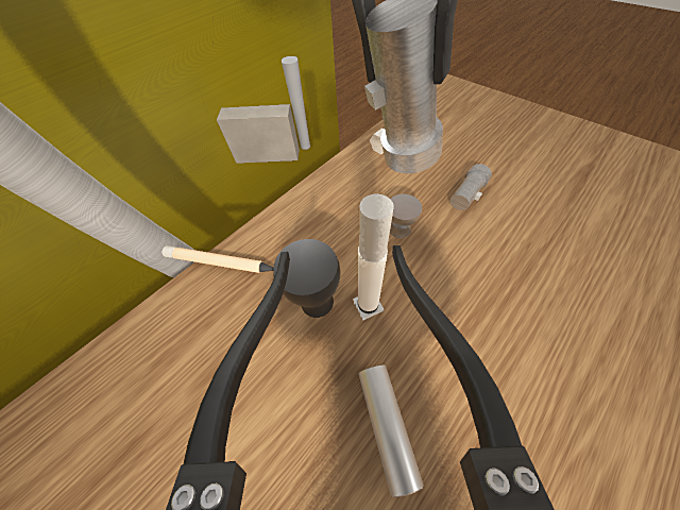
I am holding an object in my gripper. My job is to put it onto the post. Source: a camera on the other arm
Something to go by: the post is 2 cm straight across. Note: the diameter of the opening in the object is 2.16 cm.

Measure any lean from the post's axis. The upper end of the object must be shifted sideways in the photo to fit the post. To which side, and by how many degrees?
Right, 13°

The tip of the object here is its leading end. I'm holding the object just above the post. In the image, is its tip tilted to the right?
Yes

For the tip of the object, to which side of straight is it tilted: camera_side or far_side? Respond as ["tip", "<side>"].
["tip", "far_side"]

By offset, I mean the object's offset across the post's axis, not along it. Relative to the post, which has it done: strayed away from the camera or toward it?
away

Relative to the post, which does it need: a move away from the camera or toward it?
toward

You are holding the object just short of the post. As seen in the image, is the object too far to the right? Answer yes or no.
Yes
